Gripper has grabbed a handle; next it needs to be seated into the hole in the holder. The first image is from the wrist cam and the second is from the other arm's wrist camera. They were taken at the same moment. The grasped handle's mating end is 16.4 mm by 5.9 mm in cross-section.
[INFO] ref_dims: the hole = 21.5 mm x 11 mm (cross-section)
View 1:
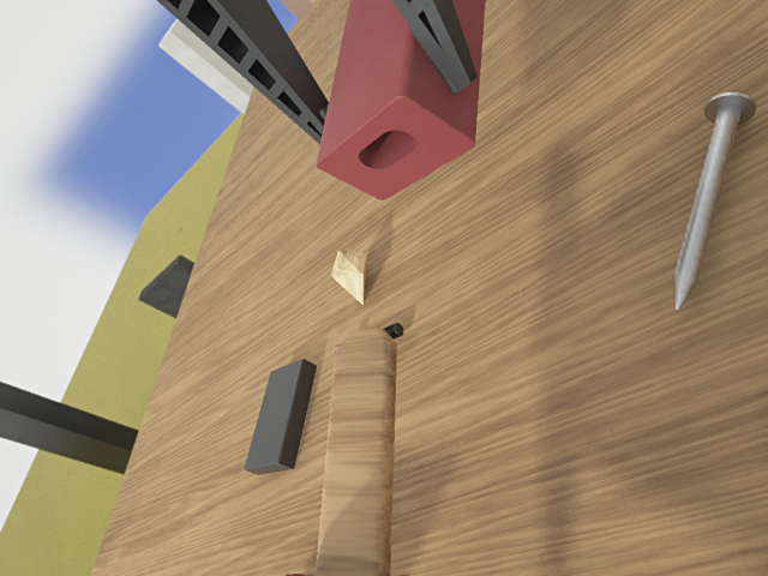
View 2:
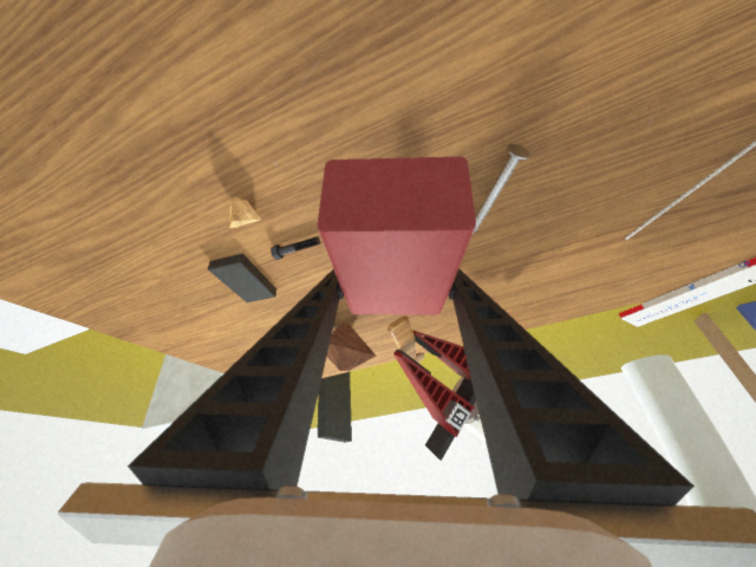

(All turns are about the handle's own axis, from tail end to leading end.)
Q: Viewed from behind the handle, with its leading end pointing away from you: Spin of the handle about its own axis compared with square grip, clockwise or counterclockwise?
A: counterclockwise
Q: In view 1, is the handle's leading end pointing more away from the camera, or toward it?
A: away
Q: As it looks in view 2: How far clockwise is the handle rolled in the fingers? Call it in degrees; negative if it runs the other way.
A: 23
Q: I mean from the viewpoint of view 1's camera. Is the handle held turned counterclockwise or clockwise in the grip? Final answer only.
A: counterclockwise
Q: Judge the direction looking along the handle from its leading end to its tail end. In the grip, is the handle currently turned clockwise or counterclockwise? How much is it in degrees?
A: clockwise, 23°
